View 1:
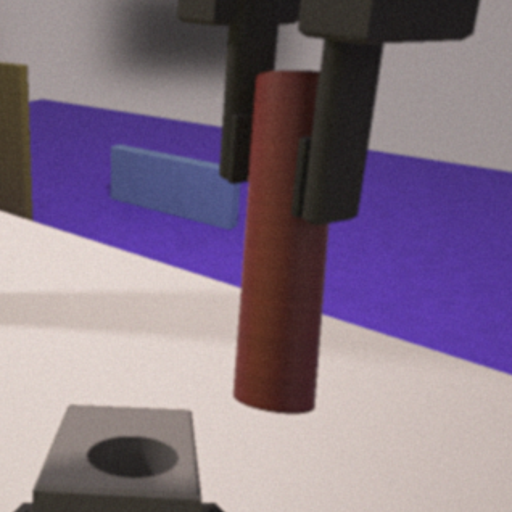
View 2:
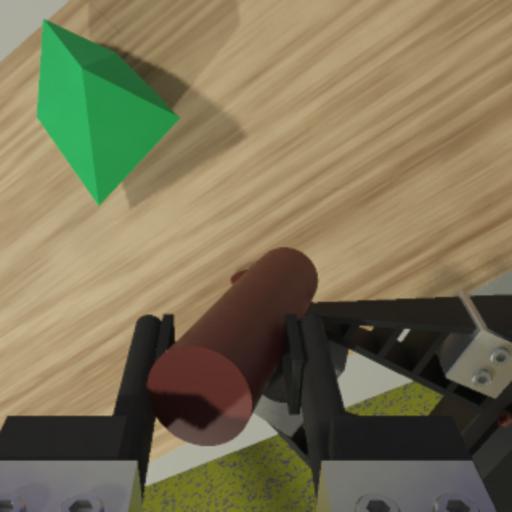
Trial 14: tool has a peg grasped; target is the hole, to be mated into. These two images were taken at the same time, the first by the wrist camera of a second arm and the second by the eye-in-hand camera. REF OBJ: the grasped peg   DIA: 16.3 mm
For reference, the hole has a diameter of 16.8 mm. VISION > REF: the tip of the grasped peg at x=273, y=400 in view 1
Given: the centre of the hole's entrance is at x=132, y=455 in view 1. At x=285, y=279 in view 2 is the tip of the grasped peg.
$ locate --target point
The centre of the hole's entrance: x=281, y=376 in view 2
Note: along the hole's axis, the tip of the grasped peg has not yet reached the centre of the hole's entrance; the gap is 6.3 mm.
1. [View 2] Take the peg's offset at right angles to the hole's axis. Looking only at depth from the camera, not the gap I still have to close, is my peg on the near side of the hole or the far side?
It's on the near side.
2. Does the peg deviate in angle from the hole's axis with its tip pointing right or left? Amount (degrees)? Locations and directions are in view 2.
Right, 2.3°
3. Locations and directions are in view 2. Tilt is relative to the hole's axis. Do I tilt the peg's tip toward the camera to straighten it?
Yes.
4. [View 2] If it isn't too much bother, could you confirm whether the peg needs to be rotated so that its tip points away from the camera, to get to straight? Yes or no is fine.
No
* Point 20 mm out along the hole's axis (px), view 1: x=134, y=348
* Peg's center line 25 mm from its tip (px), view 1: x=282, y=277
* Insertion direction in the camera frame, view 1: [-0.02, 1.00, 0.05]
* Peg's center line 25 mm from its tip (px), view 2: x=261, y=311
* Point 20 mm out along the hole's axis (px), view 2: x=265, y=415
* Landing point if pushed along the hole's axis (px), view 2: x=289, y=271
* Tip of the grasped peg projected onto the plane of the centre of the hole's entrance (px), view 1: x=272, y=430
